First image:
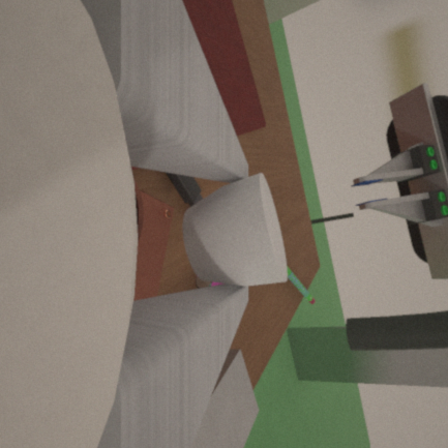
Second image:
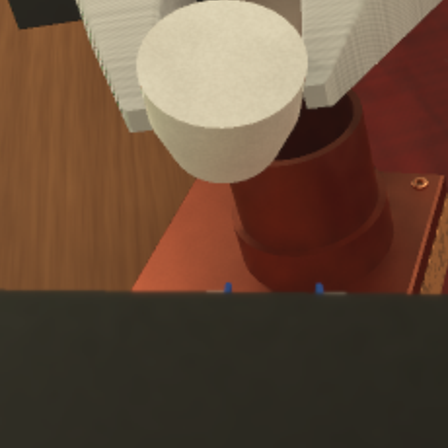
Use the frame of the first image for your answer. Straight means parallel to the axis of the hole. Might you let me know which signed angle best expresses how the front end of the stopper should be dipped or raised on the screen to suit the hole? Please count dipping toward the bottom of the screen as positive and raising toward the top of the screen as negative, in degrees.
-12.7°
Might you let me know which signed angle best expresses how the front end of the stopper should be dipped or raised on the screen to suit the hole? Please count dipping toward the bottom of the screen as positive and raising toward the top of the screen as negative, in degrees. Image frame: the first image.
-12.7°
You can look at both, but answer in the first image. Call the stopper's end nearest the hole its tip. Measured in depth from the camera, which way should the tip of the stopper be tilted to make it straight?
Away from the camera
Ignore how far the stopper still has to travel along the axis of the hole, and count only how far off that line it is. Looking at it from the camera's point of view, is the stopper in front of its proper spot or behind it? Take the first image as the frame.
behind
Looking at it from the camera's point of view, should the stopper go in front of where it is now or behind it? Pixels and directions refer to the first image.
front
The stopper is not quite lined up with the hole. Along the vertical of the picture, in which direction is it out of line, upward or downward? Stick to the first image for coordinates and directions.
Downward
